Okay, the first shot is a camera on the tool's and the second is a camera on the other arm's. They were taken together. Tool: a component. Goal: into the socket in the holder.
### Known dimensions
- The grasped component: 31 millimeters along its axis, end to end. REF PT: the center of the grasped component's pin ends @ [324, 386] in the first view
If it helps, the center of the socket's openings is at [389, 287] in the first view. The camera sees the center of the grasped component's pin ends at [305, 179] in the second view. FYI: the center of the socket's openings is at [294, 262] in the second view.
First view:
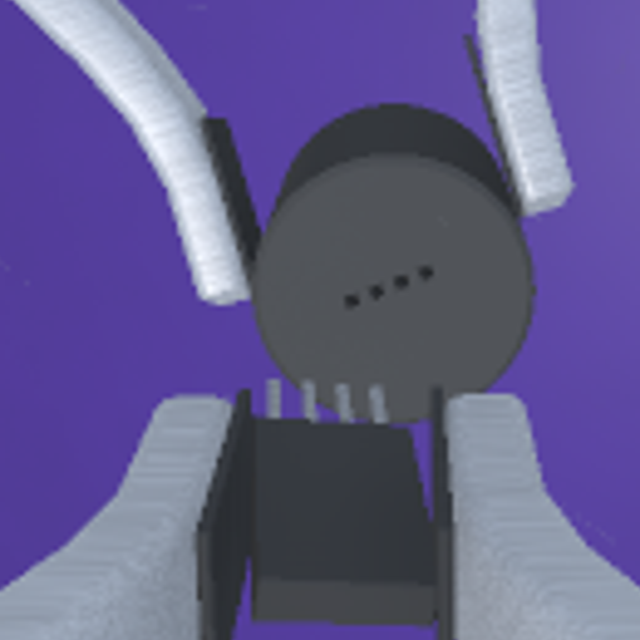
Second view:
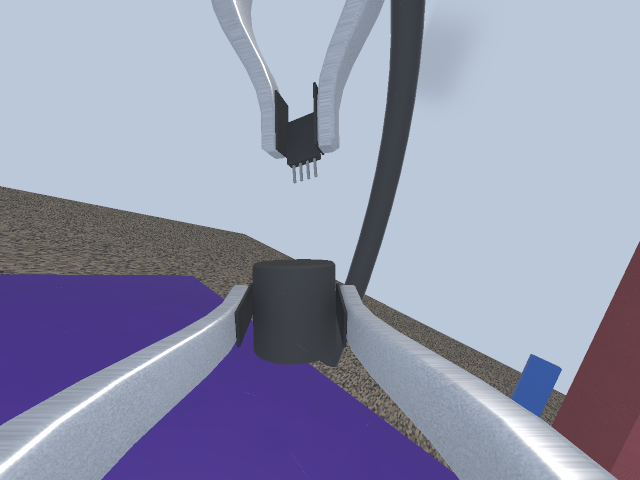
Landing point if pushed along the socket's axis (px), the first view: [340, 275]
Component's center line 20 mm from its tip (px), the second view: [302, 140]
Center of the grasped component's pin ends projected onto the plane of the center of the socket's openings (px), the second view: [306, 262]
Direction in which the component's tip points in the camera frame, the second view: [0.06, 0.97, -0.24]
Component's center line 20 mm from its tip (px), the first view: [338, 517]
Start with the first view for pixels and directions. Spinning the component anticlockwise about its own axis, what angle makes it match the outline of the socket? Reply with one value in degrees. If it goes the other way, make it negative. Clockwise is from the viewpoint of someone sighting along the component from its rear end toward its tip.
30.3
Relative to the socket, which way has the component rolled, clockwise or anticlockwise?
Clockwise
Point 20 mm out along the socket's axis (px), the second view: [293, 218]
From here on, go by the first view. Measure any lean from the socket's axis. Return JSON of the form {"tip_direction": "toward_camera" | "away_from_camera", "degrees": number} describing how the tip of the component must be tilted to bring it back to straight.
{"tip_direction": "away_from_camera", "degrees": 11.5}
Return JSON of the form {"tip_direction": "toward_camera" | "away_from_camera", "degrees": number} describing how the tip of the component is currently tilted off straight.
{"tip_direction": "toward_camera", "degrees": 11.5}
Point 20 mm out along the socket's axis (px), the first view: [388, 342]
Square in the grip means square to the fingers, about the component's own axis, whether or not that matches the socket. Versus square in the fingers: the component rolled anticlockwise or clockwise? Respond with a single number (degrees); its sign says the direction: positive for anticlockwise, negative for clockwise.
-9.8
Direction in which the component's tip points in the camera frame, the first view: [-0.13, -0.43, 0.89]
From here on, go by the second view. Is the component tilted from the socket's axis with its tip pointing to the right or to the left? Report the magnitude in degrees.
2.3° right
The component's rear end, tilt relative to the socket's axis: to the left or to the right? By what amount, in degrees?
2.3° left
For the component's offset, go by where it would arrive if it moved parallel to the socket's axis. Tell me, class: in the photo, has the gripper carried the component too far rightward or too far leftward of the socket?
It has carried it too far rightward.
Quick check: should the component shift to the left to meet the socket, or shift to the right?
It should shift to the left.
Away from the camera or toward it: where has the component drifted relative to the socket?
Toward it
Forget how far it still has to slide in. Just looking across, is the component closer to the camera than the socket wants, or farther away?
closer
